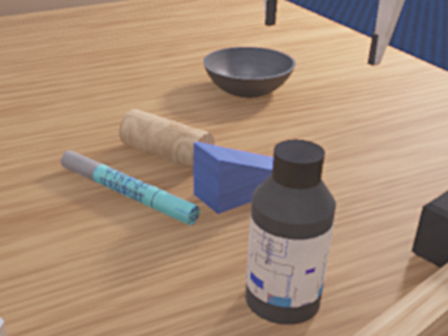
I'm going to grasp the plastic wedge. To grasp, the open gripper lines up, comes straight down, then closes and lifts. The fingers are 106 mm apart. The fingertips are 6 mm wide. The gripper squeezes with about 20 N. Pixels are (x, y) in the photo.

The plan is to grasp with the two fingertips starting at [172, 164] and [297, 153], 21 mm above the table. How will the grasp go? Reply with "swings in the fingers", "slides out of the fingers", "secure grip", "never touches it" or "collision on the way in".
slides out of the fingers
